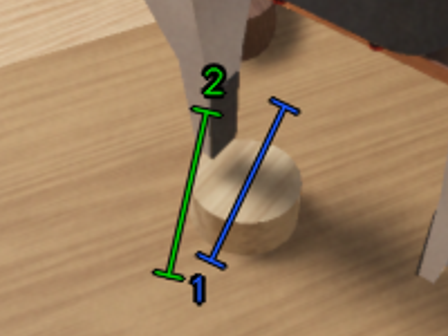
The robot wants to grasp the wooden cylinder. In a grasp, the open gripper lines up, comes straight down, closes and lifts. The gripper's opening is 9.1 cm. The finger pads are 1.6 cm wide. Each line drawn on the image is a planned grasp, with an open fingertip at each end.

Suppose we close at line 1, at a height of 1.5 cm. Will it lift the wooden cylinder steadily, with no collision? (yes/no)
yes
